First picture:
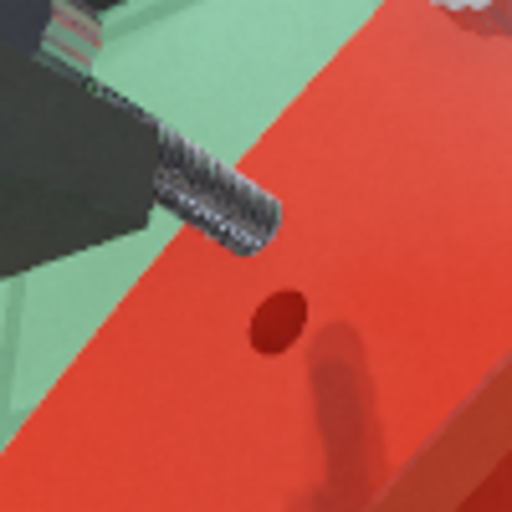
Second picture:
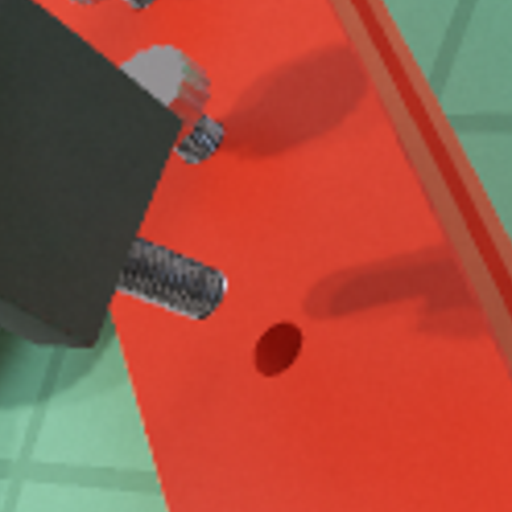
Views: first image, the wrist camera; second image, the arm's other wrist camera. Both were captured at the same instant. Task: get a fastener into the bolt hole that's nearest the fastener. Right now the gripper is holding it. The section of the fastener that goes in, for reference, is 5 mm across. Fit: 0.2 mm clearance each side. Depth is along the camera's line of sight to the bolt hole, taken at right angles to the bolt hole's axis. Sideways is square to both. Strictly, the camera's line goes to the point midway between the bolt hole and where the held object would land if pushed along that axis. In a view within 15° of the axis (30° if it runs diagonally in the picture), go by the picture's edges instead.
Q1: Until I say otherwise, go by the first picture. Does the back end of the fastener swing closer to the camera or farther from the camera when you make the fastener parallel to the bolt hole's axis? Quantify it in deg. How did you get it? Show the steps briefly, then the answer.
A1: If it were straight, the fastener would be seen about 48° from end-on
It's seen about 56° from end-on
Its back end leans 56 - 48 = 8° farther from the camera, so its tip points closer to the camera
Final answer: Closer, 8 degrees
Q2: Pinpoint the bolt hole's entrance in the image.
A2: (278, 322)
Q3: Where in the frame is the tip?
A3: (259, 228)
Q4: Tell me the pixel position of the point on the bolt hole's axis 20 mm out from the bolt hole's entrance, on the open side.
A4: (88, 215)
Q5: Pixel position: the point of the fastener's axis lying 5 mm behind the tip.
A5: (209, 196)
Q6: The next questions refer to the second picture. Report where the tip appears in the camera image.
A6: (208, 295)
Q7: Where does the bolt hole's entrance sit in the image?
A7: (277, 348)
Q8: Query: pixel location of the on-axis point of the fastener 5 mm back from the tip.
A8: (165, 278)
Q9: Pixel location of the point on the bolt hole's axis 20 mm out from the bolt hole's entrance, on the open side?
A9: (124, 256)
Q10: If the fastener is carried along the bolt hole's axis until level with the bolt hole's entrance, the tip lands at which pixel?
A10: (250, 321)
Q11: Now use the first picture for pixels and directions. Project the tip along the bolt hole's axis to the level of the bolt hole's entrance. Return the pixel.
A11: (311, 261)
